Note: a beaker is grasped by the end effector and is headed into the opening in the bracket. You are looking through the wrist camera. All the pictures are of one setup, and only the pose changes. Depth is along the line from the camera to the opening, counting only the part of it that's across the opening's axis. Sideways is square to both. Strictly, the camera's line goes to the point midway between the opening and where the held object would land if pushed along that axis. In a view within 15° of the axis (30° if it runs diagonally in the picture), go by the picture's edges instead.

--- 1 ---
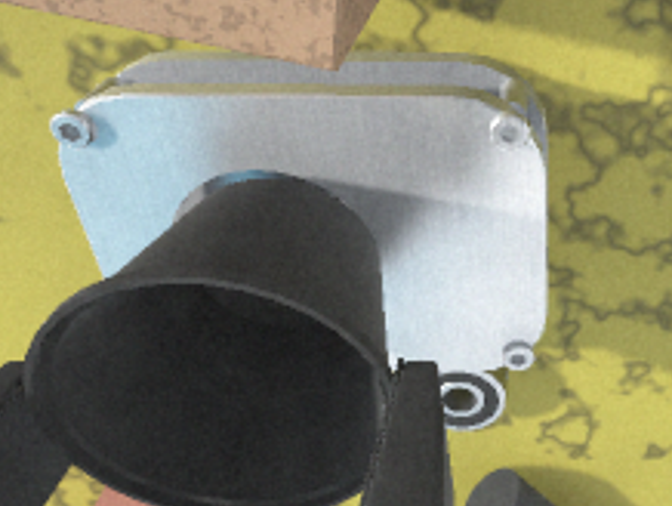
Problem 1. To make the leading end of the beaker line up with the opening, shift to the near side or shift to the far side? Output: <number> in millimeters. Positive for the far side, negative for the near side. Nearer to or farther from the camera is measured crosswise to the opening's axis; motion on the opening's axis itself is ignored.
2.9
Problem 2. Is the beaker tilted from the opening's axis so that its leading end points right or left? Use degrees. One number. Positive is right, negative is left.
-2
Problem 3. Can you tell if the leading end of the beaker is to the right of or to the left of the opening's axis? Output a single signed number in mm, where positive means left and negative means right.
-1.1
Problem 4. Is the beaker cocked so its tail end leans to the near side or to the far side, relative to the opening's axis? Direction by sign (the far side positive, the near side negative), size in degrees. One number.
0
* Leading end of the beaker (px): (283,258)
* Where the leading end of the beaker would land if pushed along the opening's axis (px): (288,249)

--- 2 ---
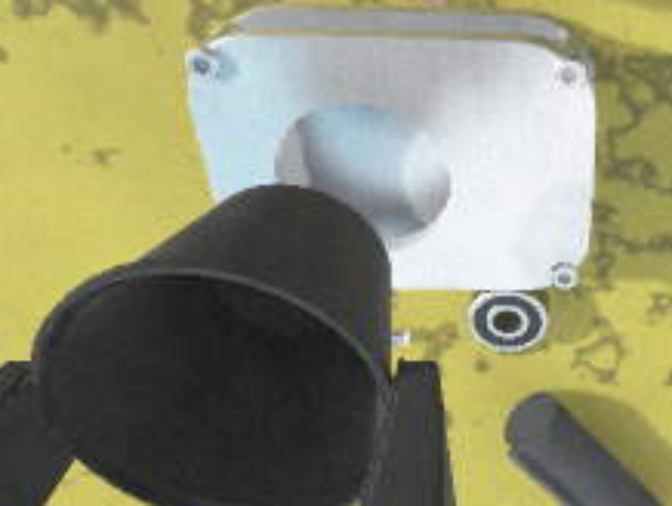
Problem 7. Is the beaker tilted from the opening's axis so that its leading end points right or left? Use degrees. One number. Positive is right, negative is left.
1
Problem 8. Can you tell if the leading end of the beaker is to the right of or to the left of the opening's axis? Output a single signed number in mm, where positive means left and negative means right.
4.7
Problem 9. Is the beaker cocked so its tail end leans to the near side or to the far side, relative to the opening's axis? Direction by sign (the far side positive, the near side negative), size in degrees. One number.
-2
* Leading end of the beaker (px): (296,266)
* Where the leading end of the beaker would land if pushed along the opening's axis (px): (340,176)

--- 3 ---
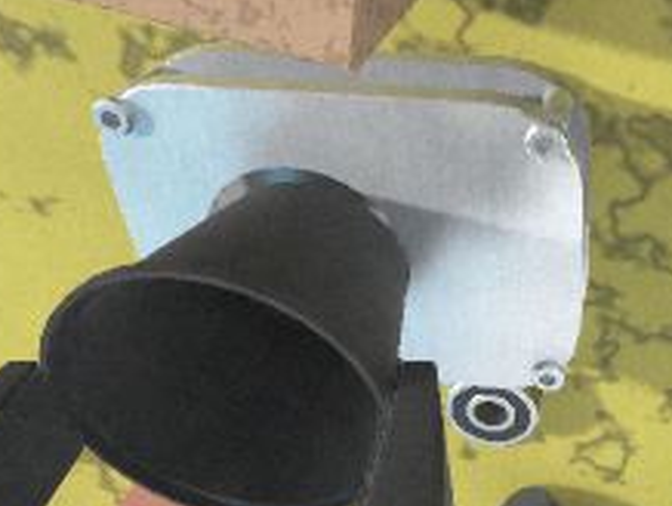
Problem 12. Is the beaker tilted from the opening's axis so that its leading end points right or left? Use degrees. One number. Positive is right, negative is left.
0
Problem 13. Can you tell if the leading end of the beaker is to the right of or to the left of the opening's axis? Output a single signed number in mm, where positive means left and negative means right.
-1.5
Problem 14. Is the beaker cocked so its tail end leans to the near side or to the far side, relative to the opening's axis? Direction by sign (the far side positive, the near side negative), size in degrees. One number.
0
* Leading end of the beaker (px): (314,263)
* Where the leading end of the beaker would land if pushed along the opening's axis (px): (315,260)
